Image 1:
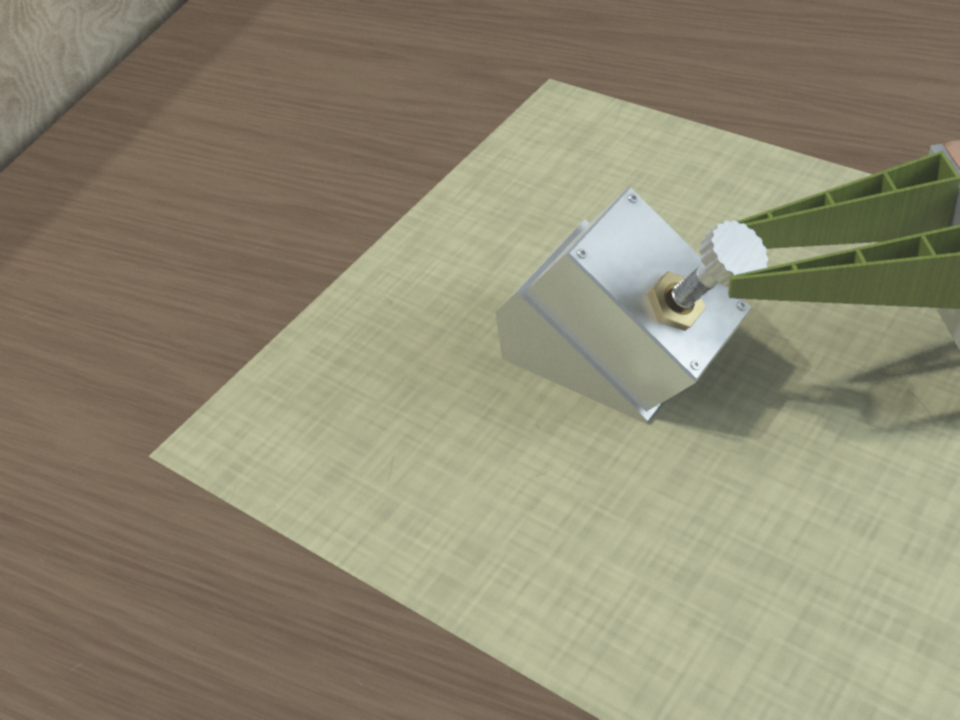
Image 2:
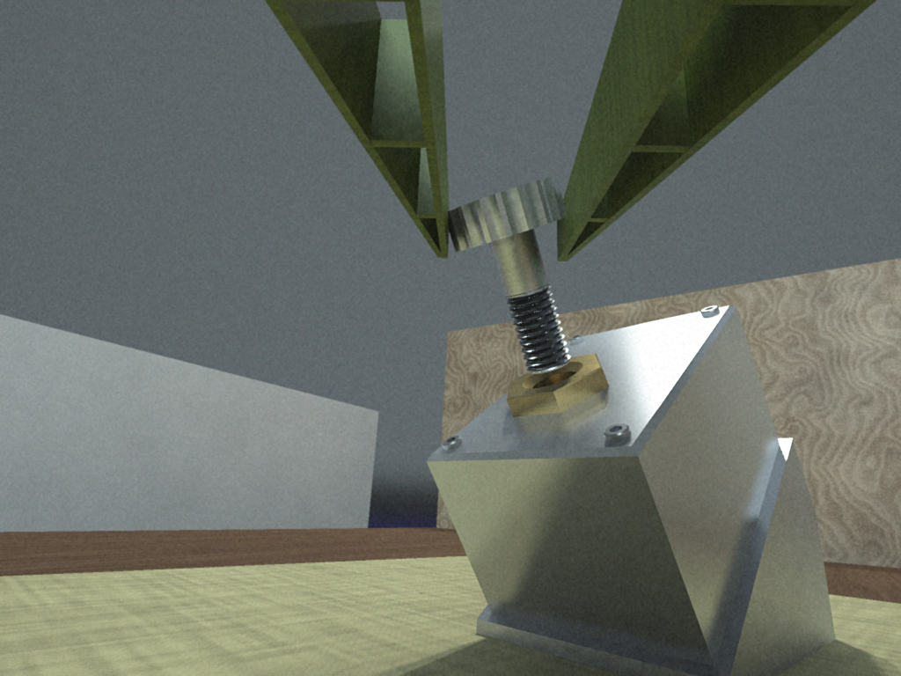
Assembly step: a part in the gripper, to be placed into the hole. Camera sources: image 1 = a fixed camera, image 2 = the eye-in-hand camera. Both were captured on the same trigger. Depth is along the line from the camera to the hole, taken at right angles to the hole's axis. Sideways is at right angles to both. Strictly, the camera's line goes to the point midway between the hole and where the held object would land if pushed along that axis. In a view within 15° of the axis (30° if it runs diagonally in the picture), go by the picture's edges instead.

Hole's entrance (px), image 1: (679,298)
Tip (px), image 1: (682,296)
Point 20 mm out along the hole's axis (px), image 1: (703,281)
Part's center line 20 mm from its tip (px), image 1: (707,276)
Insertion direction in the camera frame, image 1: [-0.38, 0.34, 0.86]
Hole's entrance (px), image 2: (552,374)
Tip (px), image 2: (548,366)
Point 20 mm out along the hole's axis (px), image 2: (525,304)
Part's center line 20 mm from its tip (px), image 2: (527,293)
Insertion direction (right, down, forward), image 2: [0.37, 0.92, 0.14]
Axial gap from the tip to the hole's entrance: 2.5 mm
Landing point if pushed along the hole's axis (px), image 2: (552,374)
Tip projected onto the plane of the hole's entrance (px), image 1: (679,298)
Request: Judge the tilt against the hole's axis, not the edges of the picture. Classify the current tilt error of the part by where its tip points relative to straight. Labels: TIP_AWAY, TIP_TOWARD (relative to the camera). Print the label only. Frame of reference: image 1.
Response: TIP_TOWARD
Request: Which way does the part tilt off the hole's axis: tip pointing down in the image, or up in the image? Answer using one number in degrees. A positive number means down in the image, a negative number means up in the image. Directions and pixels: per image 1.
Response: 2
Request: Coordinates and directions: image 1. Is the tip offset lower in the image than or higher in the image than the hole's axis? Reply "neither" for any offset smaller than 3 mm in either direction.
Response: neither
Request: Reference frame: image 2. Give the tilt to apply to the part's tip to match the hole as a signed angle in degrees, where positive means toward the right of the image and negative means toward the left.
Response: +4°
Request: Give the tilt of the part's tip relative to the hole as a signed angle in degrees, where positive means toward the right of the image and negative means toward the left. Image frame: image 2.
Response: -4°
